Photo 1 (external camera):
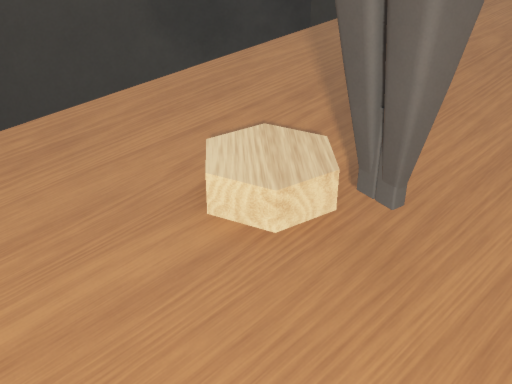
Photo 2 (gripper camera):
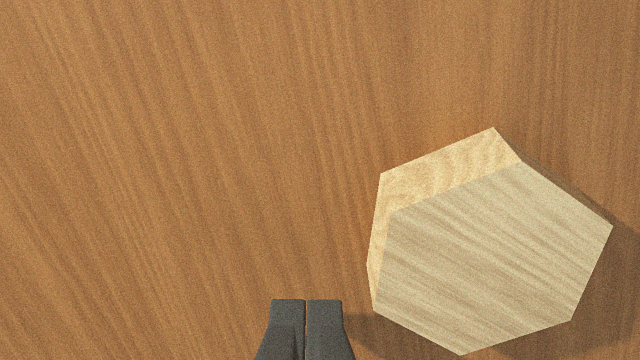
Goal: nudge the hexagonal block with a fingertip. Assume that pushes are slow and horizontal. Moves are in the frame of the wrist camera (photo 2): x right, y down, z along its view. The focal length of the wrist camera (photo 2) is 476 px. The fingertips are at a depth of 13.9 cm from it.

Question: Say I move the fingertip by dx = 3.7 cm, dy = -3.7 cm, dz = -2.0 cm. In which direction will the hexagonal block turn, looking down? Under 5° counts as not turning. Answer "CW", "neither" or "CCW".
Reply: CW
